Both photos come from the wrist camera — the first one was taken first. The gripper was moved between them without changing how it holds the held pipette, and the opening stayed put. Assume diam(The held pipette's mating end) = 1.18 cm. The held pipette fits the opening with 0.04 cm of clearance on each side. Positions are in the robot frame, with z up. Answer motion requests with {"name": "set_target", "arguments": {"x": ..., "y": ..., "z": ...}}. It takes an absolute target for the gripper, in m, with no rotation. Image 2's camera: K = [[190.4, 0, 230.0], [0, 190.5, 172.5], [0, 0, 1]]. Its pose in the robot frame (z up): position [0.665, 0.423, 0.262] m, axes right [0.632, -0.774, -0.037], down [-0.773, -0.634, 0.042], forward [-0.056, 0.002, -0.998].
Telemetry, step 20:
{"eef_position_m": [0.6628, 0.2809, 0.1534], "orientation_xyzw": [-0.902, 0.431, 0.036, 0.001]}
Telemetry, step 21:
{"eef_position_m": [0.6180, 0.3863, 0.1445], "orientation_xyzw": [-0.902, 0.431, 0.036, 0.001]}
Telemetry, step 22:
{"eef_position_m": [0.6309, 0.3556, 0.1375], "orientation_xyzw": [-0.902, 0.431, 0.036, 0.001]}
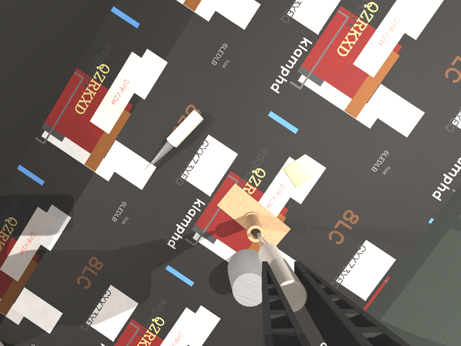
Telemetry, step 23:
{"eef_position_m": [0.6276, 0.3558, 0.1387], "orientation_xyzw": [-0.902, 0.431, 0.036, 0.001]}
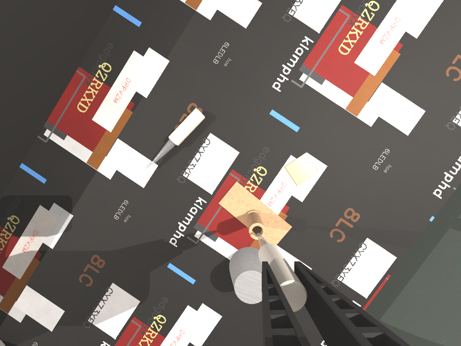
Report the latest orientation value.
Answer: [-0.902, 0.431, 0.036, 0.001]

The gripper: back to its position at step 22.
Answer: {"name": "set_target", "arguments": {"x": 0.6309, "y": 0.3556, "z": 0.1375}}
